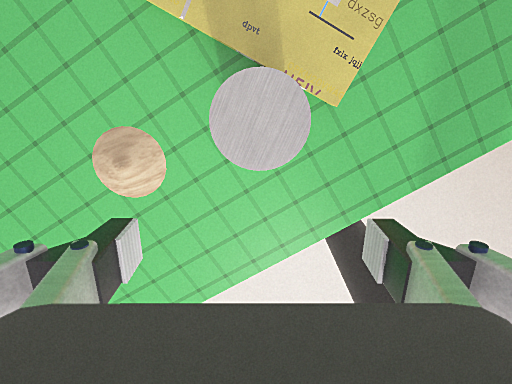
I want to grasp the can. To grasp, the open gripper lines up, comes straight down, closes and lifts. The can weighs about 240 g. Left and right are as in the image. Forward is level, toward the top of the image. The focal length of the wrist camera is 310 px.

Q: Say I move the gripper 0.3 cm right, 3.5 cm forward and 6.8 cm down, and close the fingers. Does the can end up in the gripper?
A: Yes
